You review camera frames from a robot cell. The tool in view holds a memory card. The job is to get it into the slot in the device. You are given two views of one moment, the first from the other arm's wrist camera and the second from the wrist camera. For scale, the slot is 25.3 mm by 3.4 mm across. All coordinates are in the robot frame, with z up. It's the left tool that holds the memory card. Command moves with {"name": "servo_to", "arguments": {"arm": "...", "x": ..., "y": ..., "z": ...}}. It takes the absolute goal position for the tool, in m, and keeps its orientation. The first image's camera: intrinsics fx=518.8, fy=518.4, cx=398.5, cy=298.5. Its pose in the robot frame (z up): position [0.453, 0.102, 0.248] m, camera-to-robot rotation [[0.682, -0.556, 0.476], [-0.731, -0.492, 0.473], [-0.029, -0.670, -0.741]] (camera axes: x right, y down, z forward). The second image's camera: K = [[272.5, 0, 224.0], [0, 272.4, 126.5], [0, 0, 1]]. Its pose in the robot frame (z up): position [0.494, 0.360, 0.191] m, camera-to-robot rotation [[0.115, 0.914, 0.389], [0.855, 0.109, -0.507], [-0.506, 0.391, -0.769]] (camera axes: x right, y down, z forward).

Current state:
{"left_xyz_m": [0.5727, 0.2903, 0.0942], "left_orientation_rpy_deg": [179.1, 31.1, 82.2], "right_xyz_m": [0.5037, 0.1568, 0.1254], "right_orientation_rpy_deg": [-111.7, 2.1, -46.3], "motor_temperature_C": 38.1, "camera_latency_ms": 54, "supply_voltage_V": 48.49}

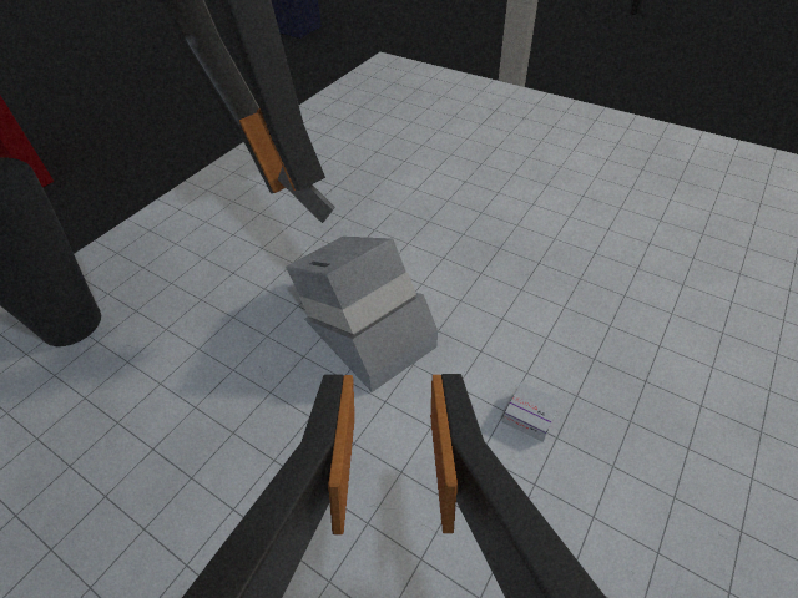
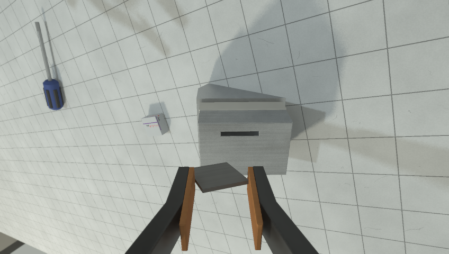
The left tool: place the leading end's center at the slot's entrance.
{"name": "servo_to", "arguments": {"arm": "left", "x": 0.5650, "y": 0.2960, "z": 0.0622}}
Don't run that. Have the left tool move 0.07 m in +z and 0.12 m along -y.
{"name": "servo_to", "arguments": {"arm": "left", "x": 0.5727, "y": 0.1703, "z": 0.1642}}
